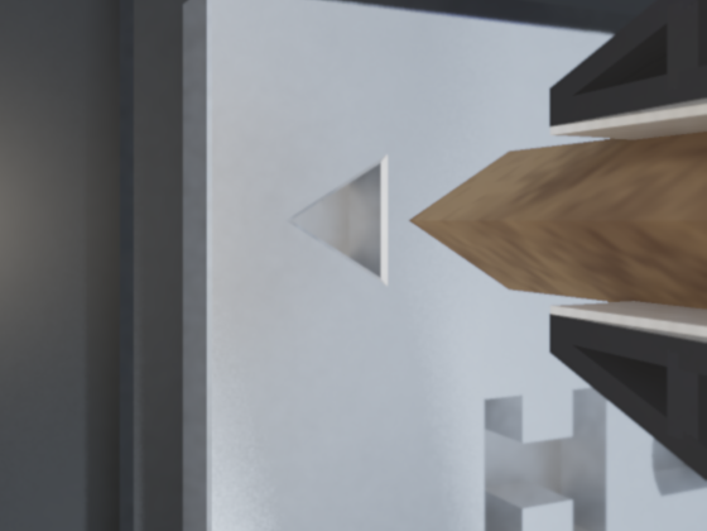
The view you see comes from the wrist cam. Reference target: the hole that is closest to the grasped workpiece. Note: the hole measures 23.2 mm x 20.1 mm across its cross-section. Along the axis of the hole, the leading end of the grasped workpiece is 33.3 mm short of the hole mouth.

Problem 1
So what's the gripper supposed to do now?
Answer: Move the grasped workpiece 0.5 mm away from the camera. Then guide it straight in.

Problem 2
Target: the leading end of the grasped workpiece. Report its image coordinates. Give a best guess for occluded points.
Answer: (471, 220)

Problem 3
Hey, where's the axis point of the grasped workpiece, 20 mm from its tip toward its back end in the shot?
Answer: (580, 220)

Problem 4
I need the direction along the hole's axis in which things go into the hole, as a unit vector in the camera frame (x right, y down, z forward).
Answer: [-0.35, 0.00, 0.94]

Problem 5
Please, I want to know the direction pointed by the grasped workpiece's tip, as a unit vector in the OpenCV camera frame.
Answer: [-0.35, 0.00, 0.94]

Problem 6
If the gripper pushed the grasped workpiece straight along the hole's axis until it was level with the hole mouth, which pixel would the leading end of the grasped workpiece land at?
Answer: (352, 220)

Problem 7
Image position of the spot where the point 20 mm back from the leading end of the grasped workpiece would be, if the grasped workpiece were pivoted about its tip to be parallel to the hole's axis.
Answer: (580, 220)

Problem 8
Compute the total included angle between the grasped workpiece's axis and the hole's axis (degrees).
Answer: 0
